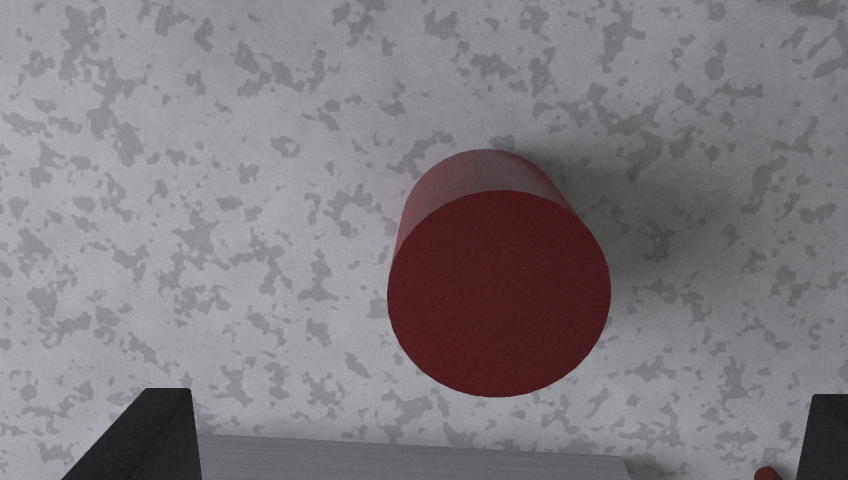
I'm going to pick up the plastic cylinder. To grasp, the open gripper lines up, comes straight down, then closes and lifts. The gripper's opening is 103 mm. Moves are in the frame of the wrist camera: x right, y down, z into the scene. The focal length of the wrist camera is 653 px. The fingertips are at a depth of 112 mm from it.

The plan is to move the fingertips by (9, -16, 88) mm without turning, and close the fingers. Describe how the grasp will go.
It's held firmly, and lifts cleanly.

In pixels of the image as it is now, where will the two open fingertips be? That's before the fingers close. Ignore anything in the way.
(326, 302) and (663, 304)
